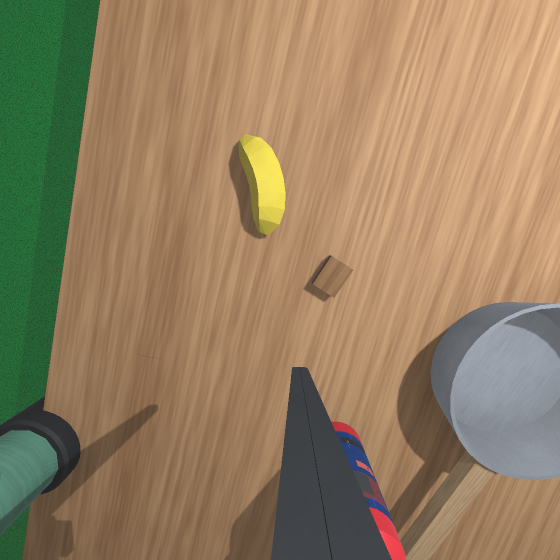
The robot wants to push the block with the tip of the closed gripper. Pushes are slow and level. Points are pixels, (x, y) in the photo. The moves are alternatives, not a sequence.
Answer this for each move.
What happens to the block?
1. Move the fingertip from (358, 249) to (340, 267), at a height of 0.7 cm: It slides along with almost no turn.
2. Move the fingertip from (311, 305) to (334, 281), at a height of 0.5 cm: It slides, and turns counterclockwise by about 30° (seen from above).
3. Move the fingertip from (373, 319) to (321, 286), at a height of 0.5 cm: It slides, and turns clockwise by about 40° (seen from above).
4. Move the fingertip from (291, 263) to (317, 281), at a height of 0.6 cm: It slides, and turns counterclockwise by about 15° (seen from above).
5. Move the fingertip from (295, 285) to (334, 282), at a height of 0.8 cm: It slides, and turns counterclockwise by about 30° (seen from above).
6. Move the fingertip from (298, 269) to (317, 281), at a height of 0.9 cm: It slides, and turns counterclockwise by about 15° (seen from above).
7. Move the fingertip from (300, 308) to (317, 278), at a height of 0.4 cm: It slides, and turns clockwise by about 15° (seen from above).
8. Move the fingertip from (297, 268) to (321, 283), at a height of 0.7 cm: It slides, and turns counterclockwise by about 25° (seen from above).
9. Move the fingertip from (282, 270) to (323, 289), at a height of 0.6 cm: It slides, and turns counterclockwise by about 30° (seen from above).
